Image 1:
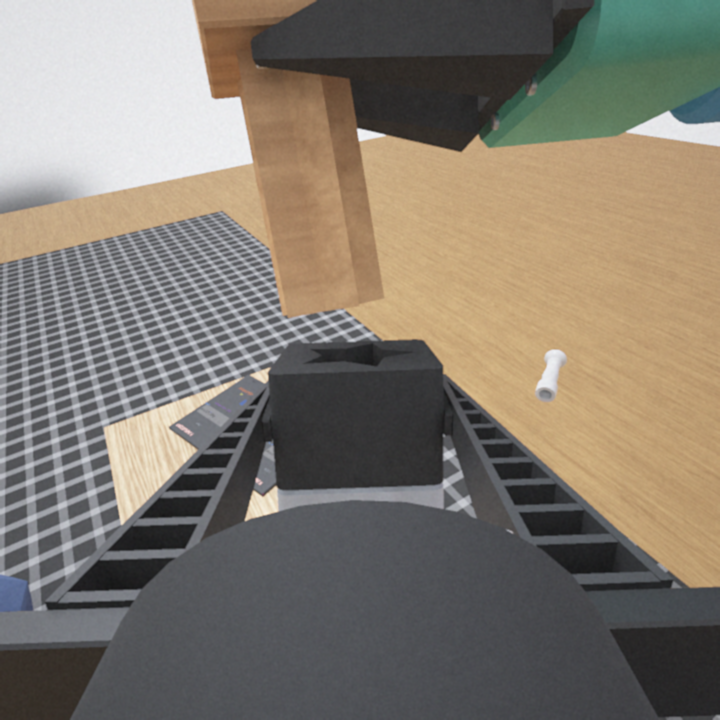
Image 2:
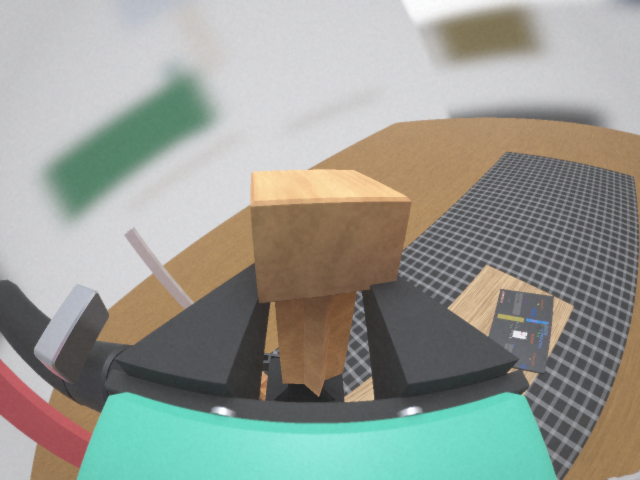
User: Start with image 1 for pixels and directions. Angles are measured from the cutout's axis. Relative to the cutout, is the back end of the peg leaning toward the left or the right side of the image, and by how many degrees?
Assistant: Toward the left side, 7.6 degrees
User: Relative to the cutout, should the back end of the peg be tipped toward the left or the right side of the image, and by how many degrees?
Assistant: Toward the right side, 7.6 degrees
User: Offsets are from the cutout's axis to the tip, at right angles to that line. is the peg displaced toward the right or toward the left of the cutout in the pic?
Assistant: toward the left
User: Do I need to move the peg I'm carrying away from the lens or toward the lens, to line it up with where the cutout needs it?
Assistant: I need to move it toward the lens.
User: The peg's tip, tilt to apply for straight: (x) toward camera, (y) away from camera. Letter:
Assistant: y
